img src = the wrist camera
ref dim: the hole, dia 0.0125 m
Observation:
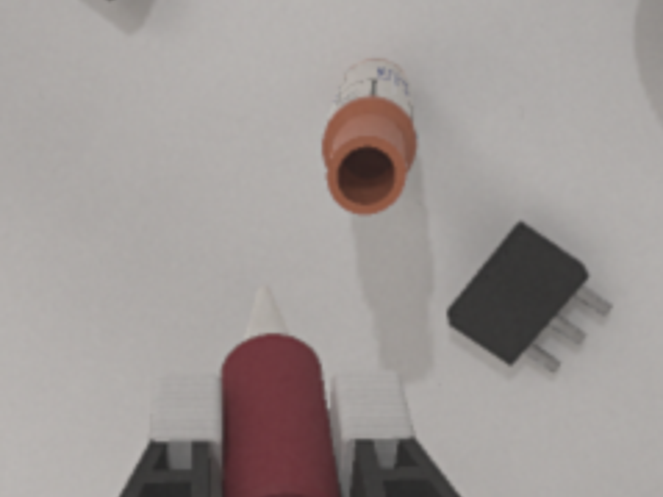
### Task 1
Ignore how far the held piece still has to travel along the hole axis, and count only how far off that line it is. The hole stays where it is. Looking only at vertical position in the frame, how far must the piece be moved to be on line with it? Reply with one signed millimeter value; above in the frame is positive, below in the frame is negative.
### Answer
+13.0 mm
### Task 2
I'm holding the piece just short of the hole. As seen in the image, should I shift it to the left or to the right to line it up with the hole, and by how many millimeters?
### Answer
To the right, 17.0 mm
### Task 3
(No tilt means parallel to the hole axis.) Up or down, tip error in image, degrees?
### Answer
Up 13°
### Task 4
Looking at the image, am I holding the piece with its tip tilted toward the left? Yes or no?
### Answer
Yes
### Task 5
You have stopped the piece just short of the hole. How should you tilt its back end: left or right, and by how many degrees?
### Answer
Left, 9°
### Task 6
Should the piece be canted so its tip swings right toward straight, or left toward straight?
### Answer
Right
